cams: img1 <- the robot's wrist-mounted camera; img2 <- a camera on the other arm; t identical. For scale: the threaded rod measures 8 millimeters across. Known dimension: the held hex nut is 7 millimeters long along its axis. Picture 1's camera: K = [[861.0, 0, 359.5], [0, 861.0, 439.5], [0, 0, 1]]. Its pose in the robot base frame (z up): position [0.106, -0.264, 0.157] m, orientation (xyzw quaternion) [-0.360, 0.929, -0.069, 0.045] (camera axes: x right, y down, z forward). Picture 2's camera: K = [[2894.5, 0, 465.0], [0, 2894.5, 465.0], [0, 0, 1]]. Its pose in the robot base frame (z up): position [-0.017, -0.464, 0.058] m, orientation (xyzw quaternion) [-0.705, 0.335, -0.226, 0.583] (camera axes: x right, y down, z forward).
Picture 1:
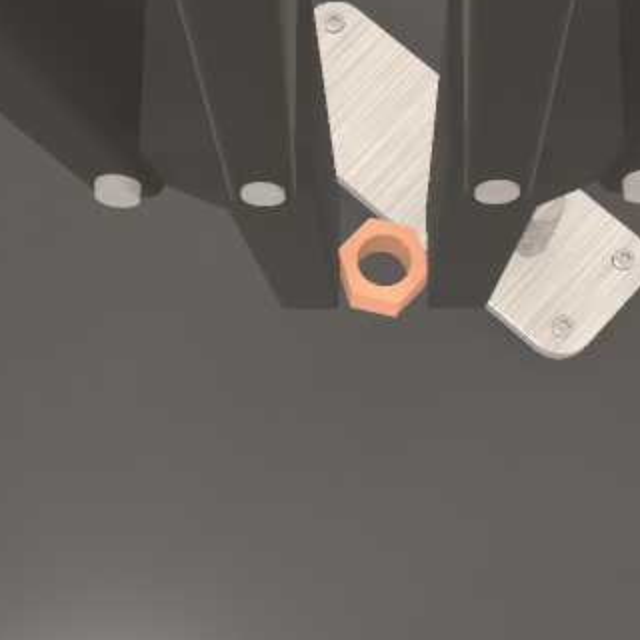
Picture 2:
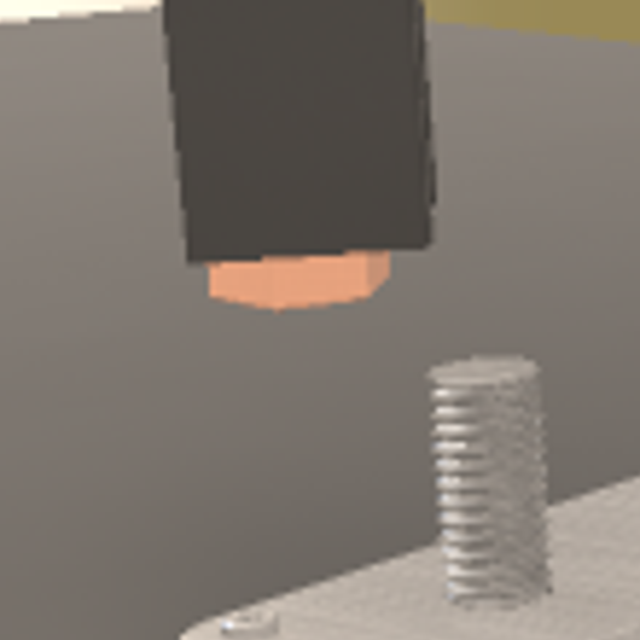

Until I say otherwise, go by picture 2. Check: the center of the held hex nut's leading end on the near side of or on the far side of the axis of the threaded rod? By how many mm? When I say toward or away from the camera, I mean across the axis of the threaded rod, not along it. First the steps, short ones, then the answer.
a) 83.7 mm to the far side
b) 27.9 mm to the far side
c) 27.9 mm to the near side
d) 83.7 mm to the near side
Picture 2: leading end at (301, 287), threaded rod at (482, 367)
Picture 1: leading end at (380, 276), threaded rod at (543, 199)
Let g be the gap along the axis, d the offset away from picture 2's camera, and s the offset to the right in picture 2
s ≈ -13.0 mm
In picture 2 it looks 7.3 mm out along the axis: 0.98 g + 0.18 d + 0.01 s = 7.3
In picture 1 it looks -19.9 mm across the axis (right is positive): -0.91 d - 0.42 s = -19.9
Solving: g = 2.5 mm, d = 27.9 mm
Final answer: b

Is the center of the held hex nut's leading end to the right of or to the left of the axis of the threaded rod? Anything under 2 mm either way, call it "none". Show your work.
Leading end at (301, 287), threaded rod at (482, 367)
Gap along the axis ≈ 2.3 mm
Pushed straight on, it lands at (304, 316)
Its miss has a component of 173.4 px left
Scale that way ≈ 13.38 px/mm
Offset = 173.4 / 13.38 = 13.0 mm
Final answer: left

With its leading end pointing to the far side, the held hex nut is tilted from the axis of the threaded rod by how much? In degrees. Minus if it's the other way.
5
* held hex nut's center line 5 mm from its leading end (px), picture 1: (383, 264)
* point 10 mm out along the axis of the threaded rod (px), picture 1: (554, 171)
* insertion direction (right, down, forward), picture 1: [0.03, 0.16, 0.99]
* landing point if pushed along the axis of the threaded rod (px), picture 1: (381, 281)
